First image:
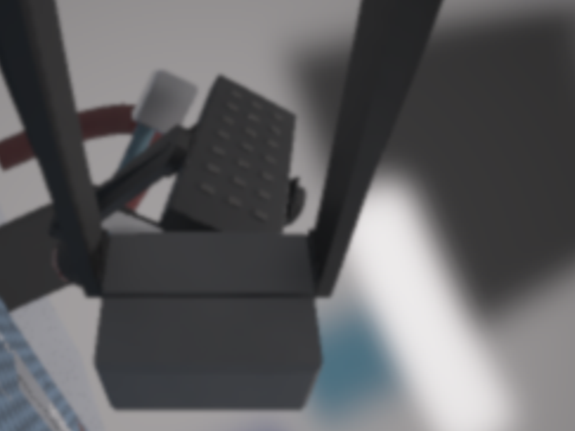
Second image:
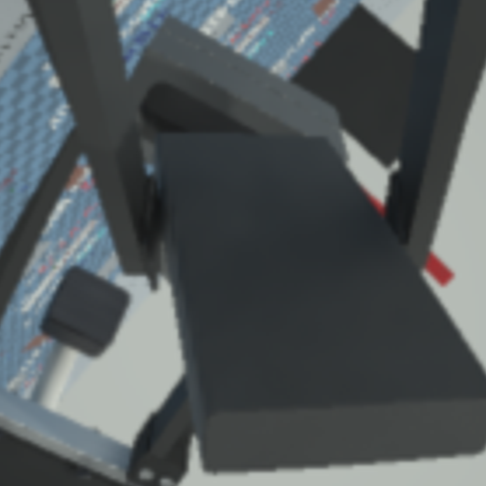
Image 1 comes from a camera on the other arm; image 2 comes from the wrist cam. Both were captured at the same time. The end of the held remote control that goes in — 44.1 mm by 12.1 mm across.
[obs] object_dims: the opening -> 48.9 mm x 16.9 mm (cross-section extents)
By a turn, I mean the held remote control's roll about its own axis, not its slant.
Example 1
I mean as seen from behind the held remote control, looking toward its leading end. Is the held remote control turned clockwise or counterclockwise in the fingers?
clockwise
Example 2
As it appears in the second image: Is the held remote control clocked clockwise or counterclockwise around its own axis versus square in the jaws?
clockwise
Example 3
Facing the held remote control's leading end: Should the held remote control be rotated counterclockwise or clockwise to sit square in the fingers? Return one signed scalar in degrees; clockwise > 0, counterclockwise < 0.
7
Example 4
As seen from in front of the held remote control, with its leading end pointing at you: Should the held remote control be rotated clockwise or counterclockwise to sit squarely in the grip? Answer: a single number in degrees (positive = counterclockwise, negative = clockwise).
-7
